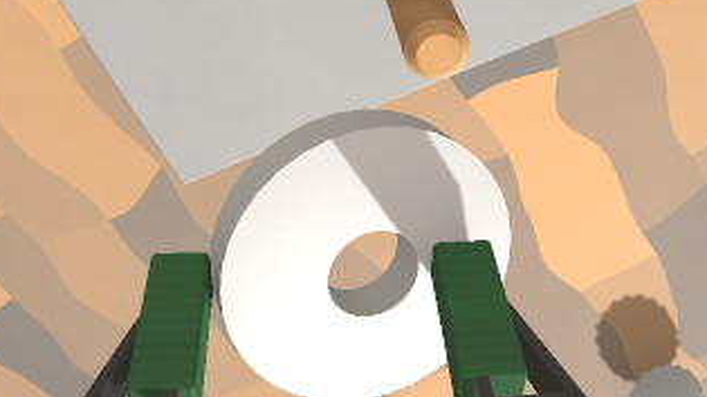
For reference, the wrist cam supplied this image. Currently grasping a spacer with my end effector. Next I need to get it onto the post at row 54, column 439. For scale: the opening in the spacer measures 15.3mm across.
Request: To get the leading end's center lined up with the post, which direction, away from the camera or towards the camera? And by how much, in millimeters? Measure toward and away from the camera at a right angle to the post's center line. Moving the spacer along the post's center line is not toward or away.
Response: Towards, 15.7 mm
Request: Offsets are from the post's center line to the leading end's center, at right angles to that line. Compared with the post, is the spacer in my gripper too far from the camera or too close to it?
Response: It's too far from the camera.
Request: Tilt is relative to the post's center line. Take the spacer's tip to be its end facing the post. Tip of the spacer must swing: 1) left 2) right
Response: 2
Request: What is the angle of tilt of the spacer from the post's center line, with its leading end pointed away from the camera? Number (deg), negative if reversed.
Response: +11
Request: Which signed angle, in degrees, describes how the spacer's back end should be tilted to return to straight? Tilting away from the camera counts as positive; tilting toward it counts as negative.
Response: +11°
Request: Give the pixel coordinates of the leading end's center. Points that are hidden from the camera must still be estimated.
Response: (354, 249)
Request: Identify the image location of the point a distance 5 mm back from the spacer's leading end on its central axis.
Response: (364, 262)
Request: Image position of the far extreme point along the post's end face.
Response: (443, 74)
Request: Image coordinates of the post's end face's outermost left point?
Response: (416, 60)
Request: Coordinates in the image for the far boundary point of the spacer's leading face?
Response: (393, 354)
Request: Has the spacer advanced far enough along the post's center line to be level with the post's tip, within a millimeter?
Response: No
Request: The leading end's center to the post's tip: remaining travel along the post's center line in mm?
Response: 28.0 mm
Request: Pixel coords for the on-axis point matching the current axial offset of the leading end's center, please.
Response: (473, 142)
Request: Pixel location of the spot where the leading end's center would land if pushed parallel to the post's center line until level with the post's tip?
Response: (340, 151)
